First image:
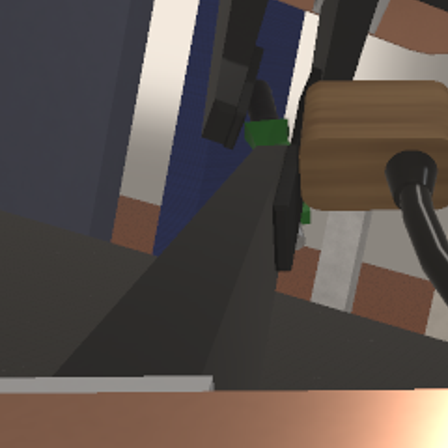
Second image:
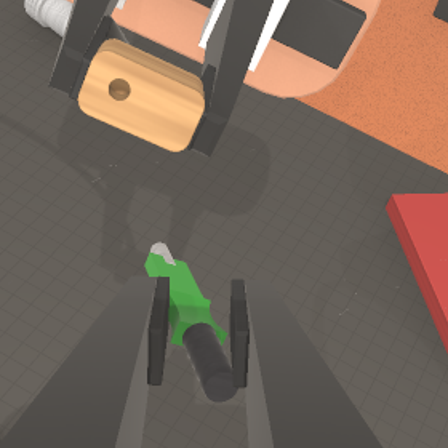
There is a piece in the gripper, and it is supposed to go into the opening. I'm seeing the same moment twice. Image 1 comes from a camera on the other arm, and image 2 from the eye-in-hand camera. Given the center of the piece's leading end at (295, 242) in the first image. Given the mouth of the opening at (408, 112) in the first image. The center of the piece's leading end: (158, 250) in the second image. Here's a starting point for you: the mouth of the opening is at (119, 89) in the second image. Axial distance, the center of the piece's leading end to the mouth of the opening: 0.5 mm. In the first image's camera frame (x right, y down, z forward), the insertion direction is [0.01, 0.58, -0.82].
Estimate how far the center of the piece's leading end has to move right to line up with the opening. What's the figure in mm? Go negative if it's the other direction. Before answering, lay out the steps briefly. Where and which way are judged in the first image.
Tip at (295, 242), opening at (408, 112)
Gap along the axis ≈ 0.5 mm
Pushed straight in, it lands at (295, 244)
Its miss has a component of 107.9 px left
Scale that way ≈ 6.29 px/mm
Offset = 107.9 / 6.29 = 17.2 mm
=> 17.2
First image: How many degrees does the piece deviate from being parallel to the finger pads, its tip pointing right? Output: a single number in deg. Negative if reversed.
14
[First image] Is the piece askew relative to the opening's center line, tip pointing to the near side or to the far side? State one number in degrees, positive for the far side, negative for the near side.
1
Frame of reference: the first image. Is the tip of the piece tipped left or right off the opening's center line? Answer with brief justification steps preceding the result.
Tip at (295, 242)
30 mm back along its center line: (270, 142)
If it were straight, that would be at (305, 144)
The difference has a component of 34.9 px left
At about 5.26 px/mm, that's 34.9 / 5.26 = 6.6 mm
Its rear end leans asin(6.6 / 30) = 13° that way, so its tip points right
=> right
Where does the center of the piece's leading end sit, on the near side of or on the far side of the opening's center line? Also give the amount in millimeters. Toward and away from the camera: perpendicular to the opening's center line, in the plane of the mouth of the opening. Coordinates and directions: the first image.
26.5 mm to the far side
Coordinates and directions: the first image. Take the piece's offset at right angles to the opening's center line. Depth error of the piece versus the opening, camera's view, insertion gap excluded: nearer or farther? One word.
farther
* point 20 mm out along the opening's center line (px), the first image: (404, 50)
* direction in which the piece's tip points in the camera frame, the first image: [0.23, 0.59, -0.77]
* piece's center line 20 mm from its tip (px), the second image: (180, 296)
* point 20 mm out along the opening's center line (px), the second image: (110, 114)
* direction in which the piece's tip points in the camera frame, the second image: [-0.27, -0.46, 0.85]
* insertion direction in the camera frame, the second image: [-0.06, -0.42, 0.91]
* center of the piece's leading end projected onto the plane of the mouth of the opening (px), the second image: (159, 249)
